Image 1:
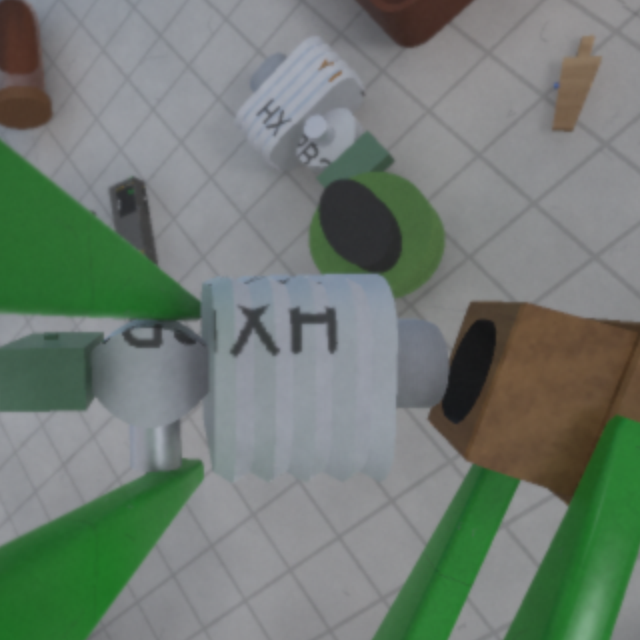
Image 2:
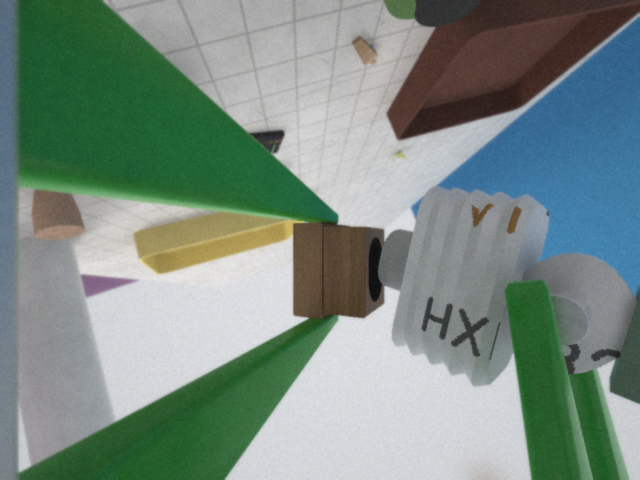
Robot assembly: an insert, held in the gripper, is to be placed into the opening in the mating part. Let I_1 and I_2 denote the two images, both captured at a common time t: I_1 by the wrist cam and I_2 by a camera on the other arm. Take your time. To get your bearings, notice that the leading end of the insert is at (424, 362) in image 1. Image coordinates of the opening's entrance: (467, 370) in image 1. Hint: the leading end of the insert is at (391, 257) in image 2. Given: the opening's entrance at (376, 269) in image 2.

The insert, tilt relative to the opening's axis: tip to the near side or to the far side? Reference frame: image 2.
far side
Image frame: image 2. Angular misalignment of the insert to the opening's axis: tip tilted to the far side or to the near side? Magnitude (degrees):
17° to the far side
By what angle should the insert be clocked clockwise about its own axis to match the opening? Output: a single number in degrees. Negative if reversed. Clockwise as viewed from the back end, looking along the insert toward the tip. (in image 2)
0
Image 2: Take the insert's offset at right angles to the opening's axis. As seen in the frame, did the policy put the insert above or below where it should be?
Above
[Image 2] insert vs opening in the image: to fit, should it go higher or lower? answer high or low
low
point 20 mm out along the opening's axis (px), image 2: (442, 272)
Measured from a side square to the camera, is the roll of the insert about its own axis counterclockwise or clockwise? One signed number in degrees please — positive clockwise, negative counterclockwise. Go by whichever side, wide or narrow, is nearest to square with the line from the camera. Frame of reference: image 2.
-9
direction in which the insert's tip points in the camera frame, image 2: [-0.70, -0.21, 0.68]
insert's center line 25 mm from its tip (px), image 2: (475, 281)
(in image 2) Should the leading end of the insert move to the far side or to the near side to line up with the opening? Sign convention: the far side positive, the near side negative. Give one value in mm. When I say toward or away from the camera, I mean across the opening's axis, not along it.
1.2
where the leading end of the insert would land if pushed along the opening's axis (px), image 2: (375, 256)
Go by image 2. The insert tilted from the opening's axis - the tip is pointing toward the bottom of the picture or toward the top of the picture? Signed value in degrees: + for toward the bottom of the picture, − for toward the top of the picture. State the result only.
-14
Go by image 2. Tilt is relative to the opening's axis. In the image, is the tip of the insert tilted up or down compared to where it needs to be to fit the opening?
up
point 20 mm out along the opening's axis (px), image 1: (337, 330)
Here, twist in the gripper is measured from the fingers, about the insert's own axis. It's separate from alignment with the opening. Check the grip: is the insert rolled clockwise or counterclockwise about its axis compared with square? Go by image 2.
clockwise
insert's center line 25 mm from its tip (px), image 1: (269, 364)
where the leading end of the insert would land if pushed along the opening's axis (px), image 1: (458, 372)
